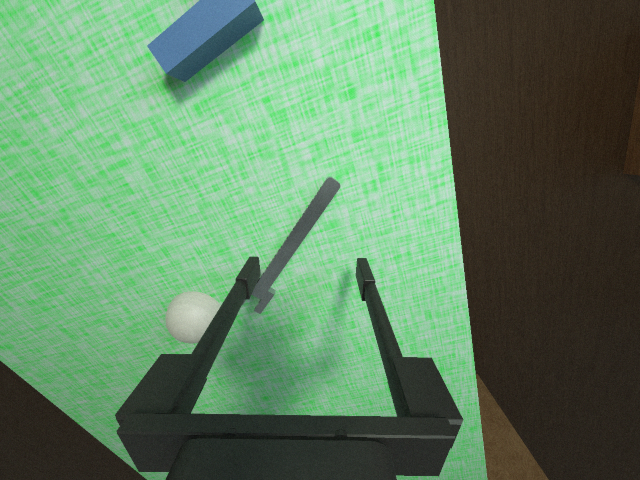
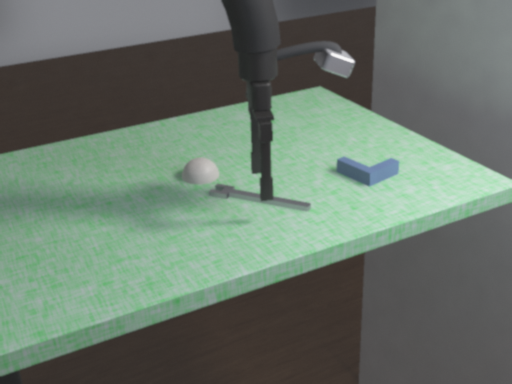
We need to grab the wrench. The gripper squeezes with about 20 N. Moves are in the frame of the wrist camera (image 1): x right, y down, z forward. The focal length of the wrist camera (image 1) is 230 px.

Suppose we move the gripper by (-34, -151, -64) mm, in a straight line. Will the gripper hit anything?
No
